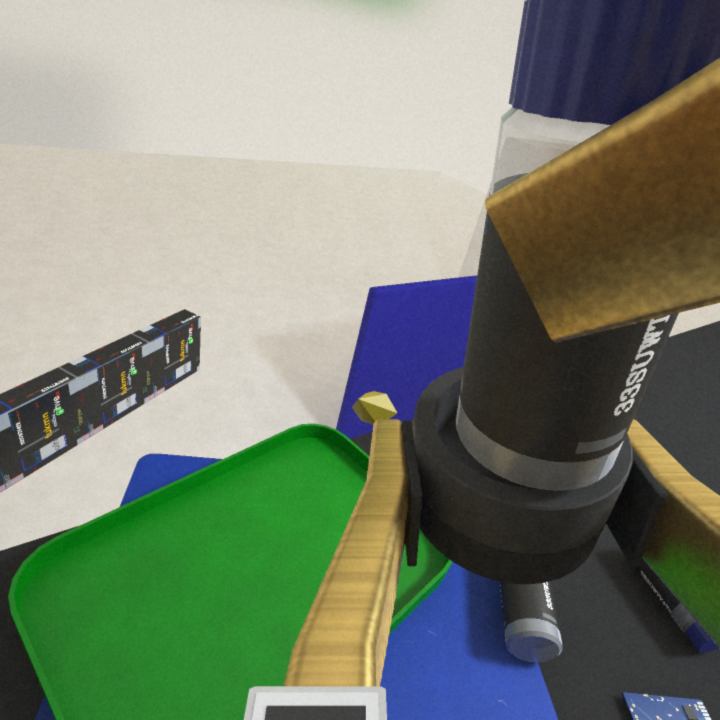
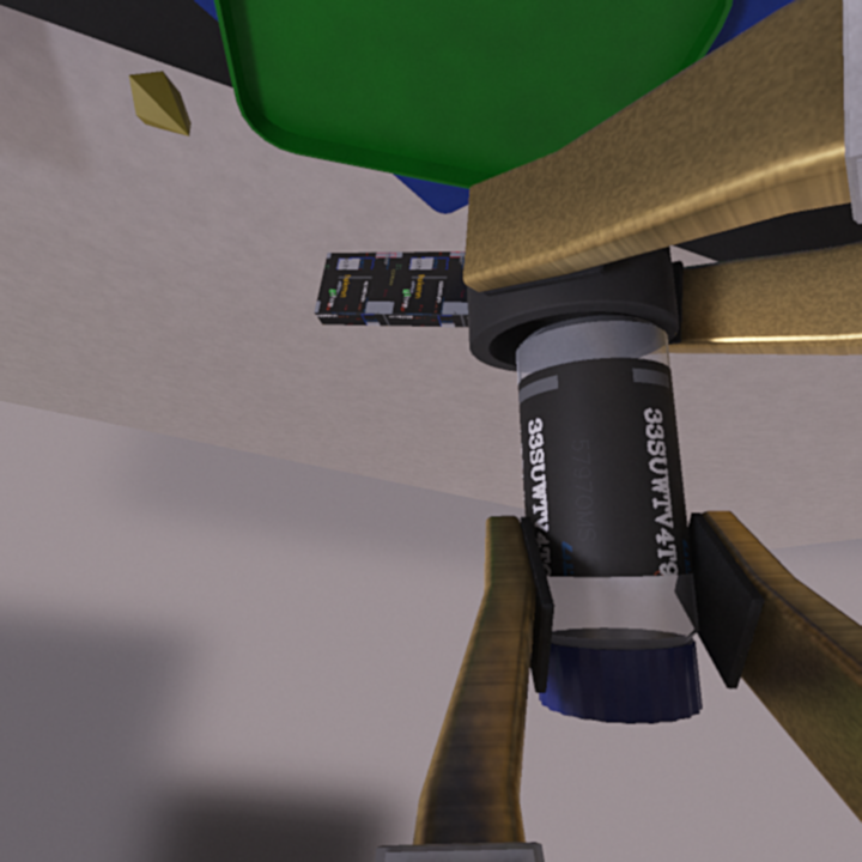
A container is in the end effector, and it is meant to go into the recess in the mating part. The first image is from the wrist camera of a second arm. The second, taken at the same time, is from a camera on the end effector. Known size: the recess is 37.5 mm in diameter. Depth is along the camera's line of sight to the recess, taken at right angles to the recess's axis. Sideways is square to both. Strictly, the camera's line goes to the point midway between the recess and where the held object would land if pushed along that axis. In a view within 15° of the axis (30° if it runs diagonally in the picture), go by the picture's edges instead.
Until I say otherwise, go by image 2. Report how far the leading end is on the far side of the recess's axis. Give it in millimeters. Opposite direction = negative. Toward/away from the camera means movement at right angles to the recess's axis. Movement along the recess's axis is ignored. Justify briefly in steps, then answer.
Image 2: leading end at x=589, y=340, recess at x=570, y=344
Image 1: leading end at x=531, y=436, recess at x=518, y=422
Let g be the gap along the axis, d the offset away from image 2's camera, and s the offset to the right in image 2
s ≈ 4.2 mm
In image 2 it looks -0.4 mm out along the axis: 0.94 g + 0.33 d - 0.01 s = -0.4
In image 1 it looks 3.1 mm across the axis (right is positive): -1.0 d + 0.02 s = 3.1
Solving: g = 0.7 mm, d = -3.0 mm
So: -3.0
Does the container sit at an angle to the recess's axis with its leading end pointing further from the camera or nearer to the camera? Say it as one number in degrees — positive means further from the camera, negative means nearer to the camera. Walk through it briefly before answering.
If it were straight, the container would be seen about 71° from end-on
It's seen about 71° from end-on
Its rear end leans 71 - 71 = 0°
So: 0
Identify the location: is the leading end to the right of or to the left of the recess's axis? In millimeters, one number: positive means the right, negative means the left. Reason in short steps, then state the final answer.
Leading end at x=589, y=340, recess at x=570, y=344
Gap along the axis ≈ 0.6 mm
Pushed straight in, it lands at x=588, y=337
Its miss has a component of 19.0 px to the right
Scale that way ≈ 4.58 px/mm
Offset = 19.0 / 4.58 = 4.1 mm
So: +4.1
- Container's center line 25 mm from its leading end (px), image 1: x=558, y=337
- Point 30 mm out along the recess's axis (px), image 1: x=549, y=303
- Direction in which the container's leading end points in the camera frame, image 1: [0.00, 0.82, 0.58]
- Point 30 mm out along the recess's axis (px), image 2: x=579, y=474
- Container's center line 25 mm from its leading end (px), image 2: x=597, y=450
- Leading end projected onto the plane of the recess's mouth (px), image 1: x=530, y=438
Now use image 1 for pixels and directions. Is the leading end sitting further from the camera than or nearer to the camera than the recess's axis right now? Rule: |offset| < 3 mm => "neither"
Nearer
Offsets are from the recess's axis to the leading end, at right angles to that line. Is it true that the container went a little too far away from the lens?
No
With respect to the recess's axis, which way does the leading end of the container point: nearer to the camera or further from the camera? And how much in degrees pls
0°
